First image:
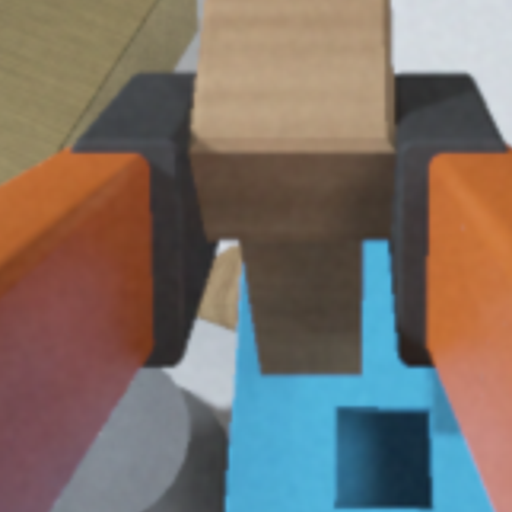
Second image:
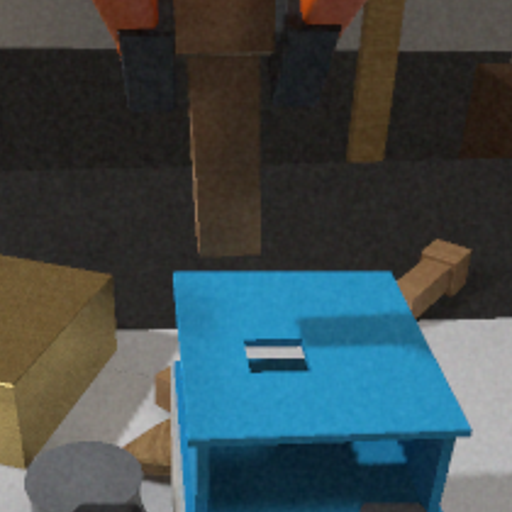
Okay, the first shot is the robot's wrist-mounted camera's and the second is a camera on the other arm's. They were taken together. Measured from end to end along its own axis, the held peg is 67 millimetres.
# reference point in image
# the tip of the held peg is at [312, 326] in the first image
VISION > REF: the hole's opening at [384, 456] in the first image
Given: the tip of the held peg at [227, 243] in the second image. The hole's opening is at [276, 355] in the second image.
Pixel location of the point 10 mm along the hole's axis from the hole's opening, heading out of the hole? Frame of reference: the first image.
[389, 436]
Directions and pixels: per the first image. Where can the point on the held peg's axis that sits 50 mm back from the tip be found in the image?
[300, 148]
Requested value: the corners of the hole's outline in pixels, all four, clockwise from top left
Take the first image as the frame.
[335, 406], [430, 408], [435, 509], [334, 508]
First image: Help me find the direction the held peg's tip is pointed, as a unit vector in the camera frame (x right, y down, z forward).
[0.00, 0.64, 0.77]
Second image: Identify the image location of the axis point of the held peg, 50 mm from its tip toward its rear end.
[220, 26]
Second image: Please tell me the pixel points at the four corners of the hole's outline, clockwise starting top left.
[243, 339], [302, 338], [311, 371], [250, 372]
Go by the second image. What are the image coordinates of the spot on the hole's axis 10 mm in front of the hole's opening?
[279, 321]
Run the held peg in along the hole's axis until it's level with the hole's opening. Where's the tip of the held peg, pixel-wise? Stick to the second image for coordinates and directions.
[224, 335]
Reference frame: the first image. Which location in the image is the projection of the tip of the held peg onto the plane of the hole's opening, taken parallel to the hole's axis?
[307, 391]
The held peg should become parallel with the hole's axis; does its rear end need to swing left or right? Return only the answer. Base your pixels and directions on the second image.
Right
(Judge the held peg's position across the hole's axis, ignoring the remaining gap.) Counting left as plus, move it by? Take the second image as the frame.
-14.0 mm
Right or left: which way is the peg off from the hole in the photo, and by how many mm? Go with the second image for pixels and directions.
Left, 14.0 mm
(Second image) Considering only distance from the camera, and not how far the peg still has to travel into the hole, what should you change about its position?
Move it closer to the camera
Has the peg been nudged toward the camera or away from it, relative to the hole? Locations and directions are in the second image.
Away from it
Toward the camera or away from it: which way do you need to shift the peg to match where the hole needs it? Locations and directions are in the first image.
Toward
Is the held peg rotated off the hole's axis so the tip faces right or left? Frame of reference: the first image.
Right
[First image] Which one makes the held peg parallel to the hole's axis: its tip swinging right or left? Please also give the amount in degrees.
Left, 3 deg
